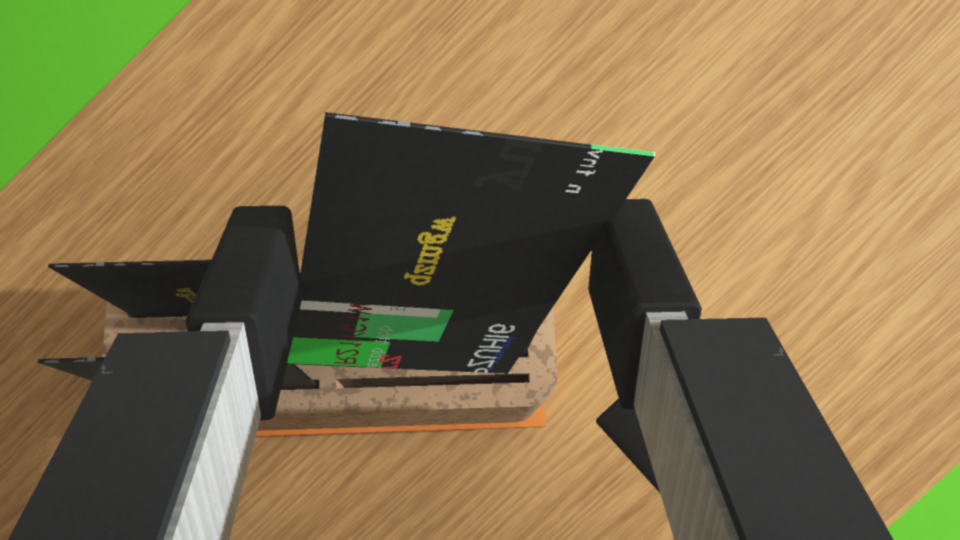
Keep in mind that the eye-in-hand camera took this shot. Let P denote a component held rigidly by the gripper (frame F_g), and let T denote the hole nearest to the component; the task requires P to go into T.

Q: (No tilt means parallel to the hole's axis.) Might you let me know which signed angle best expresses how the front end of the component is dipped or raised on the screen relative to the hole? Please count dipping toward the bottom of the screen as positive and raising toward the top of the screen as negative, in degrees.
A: +17°

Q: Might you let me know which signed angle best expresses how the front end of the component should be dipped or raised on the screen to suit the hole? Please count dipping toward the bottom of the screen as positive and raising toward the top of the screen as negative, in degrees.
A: -17°

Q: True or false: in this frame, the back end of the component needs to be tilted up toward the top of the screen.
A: False

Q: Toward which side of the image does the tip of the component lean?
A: Left

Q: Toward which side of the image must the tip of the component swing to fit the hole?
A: Right

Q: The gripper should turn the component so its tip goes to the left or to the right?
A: So the tip goes to the right.

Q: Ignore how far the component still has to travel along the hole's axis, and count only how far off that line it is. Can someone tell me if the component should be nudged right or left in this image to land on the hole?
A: It should be nudged right.

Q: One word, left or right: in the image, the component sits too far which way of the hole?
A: left

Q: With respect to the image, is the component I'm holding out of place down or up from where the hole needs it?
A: down
